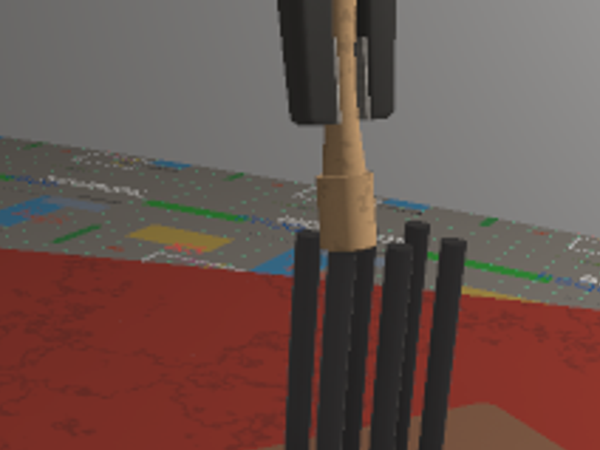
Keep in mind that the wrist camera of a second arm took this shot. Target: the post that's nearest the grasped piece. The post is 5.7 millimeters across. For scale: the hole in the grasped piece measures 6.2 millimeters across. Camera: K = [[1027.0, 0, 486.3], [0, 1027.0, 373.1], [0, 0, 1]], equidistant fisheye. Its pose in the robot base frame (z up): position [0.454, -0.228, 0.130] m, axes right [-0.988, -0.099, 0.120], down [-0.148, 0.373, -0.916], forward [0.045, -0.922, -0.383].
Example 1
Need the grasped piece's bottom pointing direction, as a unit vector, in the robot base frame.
[-0.16, 0.07, -0.98]

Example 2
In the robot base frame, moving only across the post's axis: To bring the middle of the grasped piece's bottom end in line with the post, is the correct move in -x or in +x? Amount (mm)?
+x, 1.5 mm

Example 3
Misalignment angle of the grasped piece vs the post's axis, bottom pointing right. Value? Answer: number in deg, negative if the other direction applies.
8

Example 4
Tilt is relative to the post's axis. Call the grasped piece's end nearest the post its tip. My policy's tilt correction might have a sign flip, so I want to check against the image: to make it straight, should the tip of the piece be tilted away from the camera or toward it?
The tip should be tilted away from the camera.

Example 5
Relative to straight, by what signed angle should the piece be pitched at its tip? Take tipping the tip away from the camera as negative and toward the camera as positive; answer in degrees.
-6°

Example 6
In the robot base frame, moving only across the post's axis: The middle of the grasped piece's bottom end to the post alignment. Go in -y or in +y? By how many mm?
-y, 1.3 mm

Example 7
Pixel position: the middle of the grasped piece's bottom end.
(348, 246)

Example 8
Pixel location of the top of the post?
(342, 251)

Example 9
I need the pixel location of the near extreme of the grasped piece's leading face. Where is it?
(347, 251)

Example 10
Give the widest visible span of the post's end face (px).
29 px

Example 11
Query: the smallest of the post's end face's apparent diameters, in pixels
8 px

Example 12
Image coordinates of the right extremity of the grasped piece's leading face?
(376, 244)

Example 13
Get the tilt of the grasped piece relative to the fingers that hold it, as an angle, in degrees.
0°

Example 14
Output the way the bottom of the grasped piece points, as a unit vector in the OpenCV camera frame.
[0.03, 0.95, 0.31]

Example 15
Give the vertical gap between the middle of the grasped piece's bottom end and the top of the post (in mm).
1.6 mm

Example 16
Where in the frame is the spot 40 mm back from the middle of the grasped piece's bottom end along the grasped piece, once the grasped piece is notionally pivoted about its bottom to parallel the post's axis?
(367, 43)

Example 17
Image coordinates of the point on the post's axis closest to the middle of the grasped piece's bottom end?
(342, 243)

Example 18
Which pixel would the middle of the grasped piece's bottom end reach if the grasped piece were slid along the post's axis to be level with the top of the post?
(348, 254)
